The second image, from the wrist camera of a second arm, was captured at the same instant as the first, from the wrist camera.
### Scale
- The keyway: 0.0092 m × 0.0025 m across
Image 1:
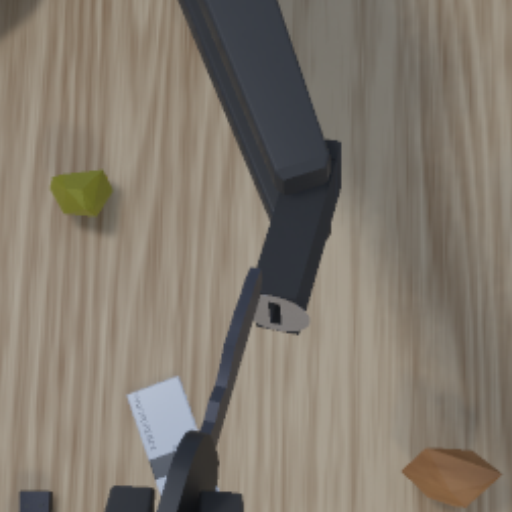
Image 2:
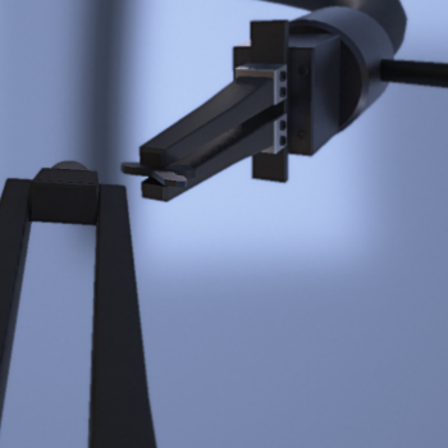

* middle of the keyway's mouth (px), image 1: (275, 313)
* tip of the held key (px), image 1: (256, 271)
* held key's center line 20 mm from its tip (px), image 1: (225, 377)
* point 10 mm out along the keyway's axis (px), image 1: (262, 356)
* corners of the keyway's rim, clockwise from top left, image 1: (267, 301), (279, 303), (282, 325), (270, 322)
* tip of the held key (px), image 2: (180, 184)
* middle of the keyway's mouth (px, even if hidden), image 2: (68, 185)
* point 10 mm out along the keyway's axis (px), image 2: (69, 181)
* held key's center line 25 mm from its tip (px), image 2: (166, 175)
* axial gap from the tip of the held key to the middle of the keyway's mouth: 10 mm
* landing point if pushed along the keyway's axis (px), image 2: (184, 188)
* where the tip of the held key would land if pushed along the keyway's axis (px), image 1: (271, 222)

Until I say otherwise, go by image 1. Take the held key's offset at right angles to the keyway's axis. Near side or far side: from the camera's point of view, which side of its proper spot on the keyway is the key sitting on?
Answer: Near side

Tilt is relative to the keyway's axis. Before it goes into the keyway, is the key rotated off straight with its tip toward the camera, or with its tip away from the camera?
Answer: It's rotated with its tip toward the camera.

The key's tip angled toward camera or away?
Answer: toward

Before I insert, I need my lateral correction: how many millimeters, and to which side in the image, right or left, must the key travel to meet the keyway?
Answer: 6 mm, right

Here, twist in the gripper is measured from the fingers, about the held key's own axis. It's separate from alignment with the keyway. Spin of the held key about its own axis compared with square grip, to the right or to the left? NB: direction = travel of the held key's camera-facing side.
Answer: left

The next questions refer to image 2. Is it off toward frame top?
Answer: No

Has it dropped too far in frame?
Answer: Yes
